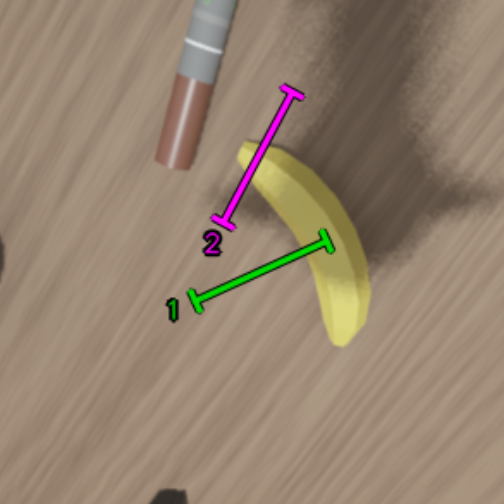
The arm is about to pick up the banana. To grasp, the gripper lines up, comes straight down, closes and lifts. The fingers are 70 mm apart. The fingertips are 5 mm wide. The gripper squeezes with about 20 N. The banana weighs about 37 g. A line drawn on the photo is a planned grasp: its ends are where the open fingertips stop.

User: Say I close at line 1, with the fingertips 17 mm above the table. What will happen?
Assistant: A finger hits the banana on the way in.
